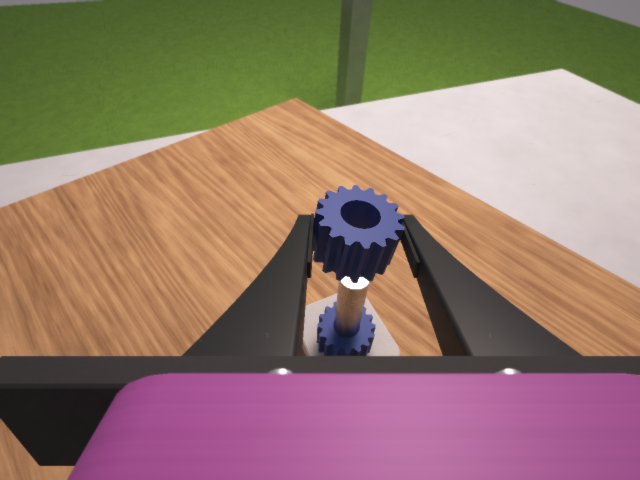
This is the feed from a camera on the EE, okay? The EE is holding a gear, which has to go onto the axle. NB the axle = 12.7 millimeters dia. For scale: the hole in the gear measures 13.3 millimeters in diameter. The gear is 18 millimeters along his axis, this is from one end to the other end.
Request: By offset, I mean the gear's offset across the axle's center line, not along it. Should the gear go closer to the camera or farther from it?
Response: Farther
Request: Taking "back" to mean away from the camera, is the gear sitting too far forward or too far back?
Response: too far forward
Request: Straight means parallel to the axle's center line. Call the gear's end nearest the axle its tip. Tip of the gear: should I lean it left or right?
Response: Right.
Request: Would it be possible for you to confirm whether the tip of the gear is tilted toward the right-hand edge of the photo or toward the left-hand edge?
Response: It is tilted toward the left-hand edge.
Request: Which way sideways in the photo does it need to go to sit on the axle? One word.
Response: right
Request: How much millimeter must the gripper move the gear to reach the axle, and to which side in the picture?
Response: 3.1 mm to the right
